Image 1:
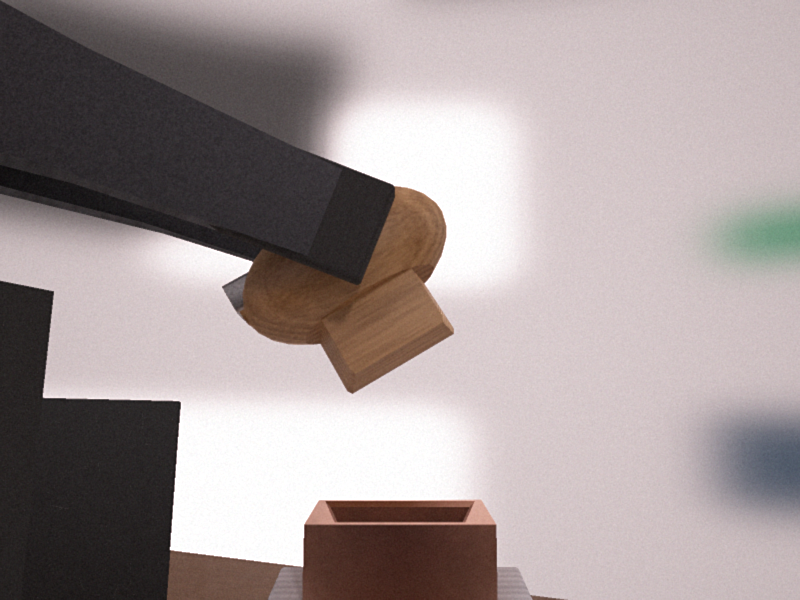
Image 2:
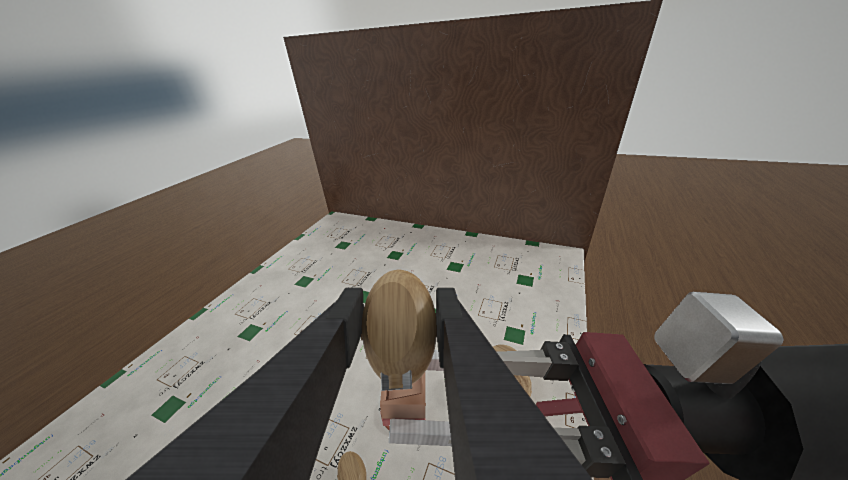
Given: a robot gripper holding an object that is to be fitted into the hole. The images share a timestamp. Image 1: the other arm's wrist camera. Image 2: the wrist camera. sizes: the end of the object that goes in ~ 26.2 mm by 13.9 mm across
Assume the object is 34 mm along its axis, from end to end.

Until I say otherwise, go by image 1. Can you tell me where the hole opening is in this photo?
(400, 511)

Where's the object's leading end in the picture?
(401, 355)

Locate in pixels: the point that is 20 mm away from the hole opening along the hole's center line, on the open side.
(400, 411)

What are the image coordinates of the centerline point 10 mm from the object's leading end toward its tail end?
(377, 315)

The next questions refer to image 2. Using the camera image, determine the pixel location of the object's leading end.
(413, 332)

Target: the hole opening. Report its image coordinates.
(404, 371)

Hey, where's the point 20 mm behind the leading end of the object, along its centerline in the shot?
(401, 325)

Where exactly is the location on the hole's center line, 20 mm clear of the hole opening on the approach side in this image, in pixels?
(403, 348)

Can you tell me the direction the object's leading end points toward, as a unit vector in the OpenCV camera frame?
[0.23, 0.39, 0.89]

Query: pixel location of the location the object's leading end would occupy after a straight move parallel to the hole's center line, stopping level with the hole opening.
(414, 370)

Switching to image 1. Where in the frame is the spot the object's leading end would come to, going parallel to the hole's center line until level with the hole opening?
(401, 517)

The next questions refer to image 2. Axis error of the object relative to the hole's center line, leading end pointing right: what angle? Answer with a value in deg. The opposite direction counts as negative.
15

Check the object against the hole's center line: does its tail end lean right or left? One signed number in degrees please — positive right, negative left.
-15

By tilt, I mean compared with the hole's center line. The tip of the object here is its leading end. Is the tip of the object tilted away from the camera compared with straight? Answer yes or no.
yes

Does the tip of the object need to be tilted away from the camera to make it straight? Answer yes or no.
no

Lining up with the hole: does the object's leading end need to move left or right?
Left

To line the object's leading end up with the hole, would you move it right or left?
Left
